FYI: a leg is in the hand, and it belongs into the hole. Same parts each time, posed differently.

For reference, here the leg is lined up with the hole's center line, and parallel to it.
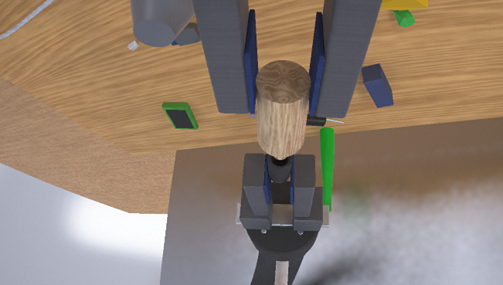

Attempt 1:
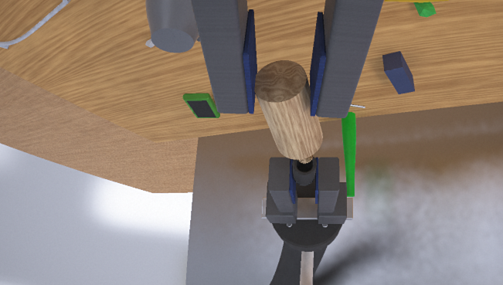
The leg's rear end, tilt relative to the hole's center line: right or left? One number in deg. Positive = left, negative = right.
10
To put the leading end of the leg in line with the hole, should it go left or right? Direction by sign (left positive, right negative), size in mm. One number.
0.0

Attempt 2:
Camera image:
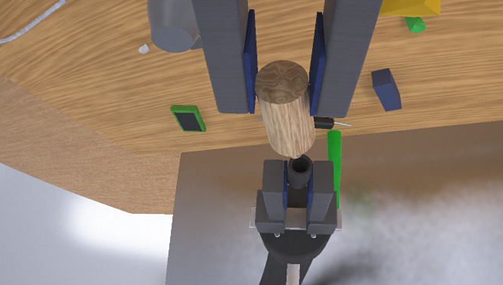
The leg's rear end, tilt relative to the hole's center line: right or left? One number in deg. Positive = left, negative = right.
8
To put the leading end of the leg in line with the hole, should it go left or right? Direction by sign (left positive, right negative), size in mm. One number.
-4.5
